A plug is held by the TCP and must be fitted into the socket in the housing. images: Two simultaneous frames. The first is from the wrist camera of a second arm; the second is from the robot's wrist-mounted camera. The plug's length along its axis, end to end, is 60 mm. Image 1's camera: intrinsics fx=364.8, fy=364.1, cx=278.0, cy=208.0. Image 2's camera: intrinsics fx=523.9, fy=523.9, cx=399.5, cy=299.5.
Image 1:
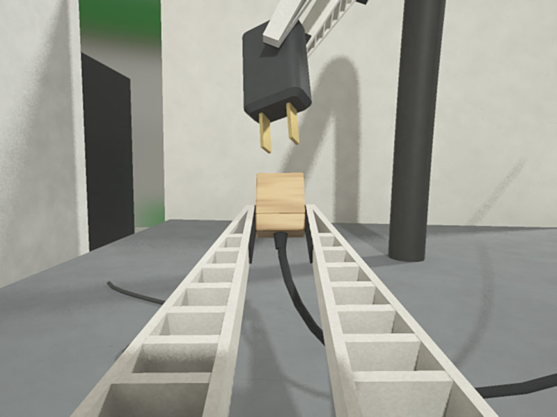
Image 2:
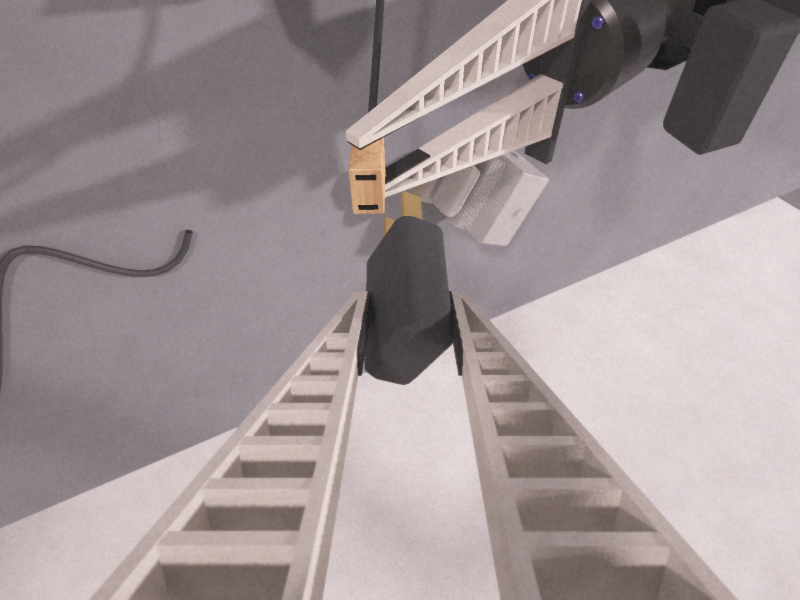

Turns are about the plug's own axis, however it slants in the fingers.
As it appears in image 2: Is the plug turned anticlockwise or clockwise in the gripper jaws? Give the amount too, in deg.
Clockwise, 28 deg

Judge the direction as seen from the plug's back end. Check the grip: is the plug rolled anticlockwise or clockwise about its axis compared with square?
Clockwise

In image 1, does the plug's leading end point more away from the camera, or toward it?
Toward

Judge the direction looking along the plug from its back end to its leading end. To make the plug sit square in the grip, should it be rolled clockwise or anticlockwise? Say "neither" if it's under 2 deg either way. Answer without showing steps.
Anticlockwise

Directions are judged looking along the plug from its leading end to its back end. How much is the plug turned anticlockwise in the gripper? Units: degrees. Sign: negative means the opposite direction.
28
